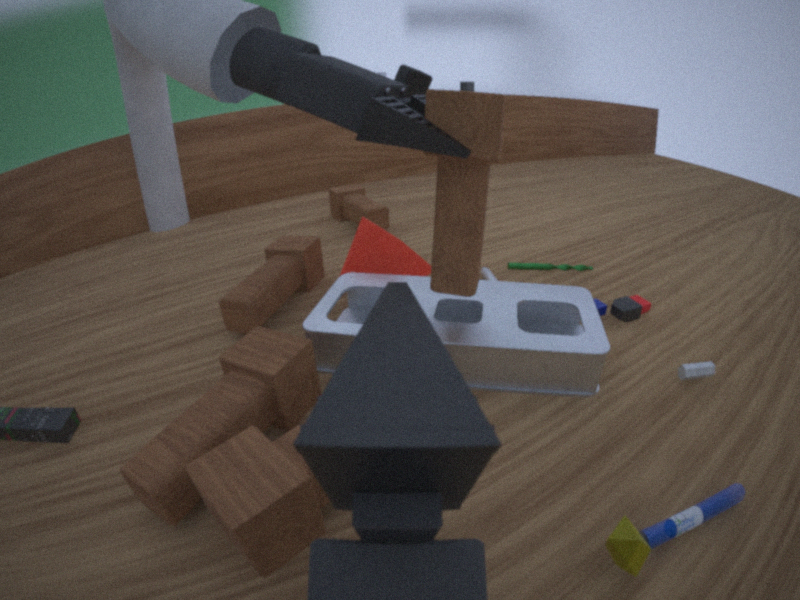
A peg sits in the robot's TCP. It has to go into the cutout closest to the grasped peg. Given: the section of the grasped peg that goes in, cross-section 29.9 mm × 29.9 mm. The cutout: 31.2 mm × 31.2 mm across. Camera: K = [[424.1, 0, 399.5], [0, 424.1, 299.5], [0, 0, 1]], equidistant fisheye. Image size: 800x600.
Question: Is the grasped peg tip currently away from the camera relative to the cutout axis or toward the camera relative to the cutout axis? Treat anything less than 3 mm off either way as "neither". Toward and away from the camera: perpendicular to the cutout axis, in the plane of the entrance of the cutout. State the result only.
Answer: Away

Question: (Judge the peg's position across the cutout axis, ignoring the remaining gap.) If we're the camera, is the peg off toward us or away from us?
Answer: away from us

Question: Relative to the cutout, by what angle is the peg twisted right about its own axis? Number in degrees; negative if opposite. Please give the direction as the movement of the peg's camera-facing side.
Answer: -3

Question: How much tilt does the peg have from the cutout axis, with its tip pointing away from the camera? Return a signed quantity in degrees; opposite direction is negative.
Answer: -3

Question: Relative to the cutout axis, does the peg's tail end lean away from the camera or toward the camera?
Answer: Away

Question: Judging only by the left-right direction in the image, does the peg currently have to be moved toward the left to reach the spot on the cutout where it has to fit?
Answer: No

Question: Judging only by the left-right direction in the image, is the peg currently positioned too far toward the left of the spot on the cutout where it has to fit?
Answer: Yes

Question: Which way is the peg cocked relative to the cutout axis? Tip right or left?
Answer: Left

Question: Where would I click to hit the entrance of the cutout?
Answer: [459, 310]

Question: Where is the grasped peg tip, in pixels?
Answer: [454, 286]

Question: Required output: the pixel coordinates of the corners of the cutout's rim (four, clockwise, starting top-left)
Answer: [438, 297], [483, 300], [481, 324], [432, 320]

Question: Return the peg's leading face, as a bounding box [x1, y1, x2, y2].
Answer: [430, 276, 477, 297]

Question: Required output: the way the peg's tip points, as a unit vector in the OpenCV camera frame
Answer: [-0.03, 0.90, 0.43]

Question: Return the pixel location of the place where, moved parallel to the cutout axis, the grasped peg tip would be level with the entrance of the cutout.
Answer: [454, 304]

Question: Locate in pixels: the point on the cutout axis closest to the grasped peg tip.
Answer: [459, 291]

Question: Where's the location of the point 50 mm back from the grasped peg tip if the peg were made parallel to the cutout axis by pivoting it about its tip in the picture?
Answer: [455, 213]
